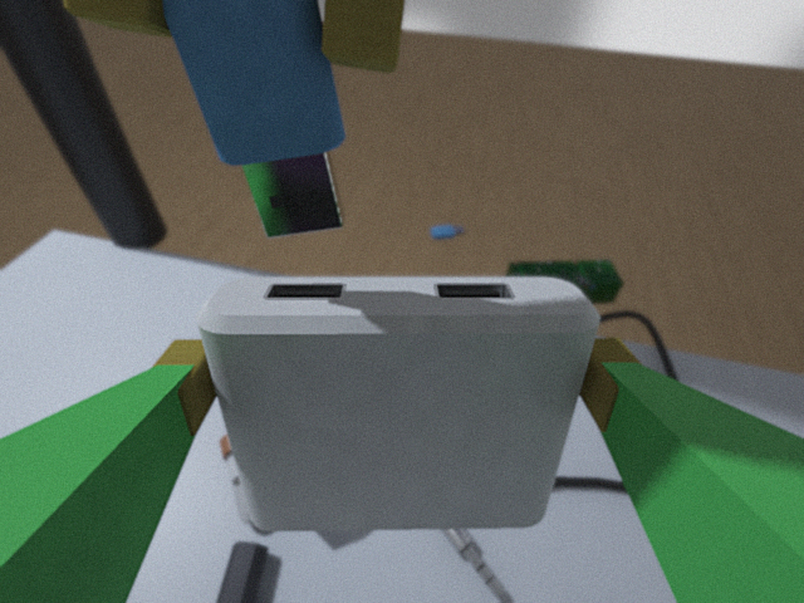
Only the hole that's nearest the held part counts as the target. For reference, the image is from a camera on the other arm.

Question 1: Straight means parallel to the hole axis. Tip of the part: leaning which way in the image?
Right
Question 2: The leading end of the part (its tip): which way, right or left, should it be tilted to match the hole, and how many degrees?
Left, 10°
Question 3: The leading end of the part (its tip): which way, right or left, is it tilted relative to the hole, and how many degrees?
Right, 10°
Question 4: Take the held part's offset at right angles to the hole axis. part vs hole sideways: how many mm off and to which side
1.3 mm, right
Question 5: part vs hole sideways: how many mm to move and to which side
1.3 mm, left
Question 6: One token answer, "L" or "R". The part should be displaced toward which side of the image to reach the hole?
L
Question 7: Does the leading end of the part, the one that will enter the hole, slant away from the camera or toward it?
away
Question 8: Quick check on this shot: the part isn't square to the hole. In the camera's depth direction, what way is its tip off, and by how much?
Away from the camera, 5°
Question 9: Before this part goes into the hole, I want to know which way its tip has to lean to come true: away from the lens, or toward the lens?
Toward the lens
